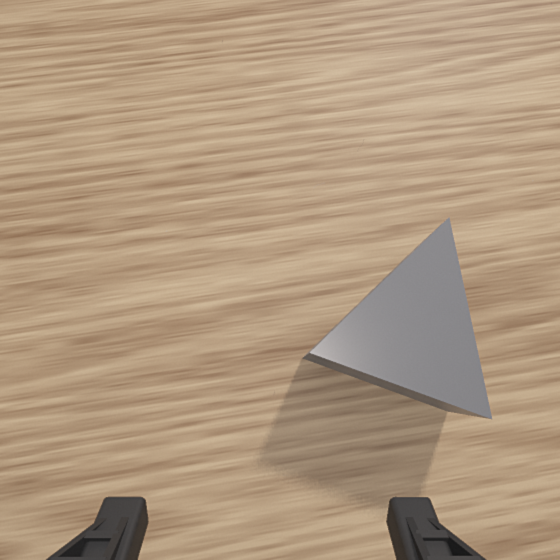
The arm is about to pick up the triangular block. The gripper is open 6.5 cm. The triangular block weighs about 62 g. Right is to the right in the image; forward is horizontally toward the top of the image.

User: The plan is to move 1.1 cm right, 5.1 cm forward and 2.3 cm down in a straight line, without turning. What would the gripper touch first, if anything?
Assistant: The triangular block
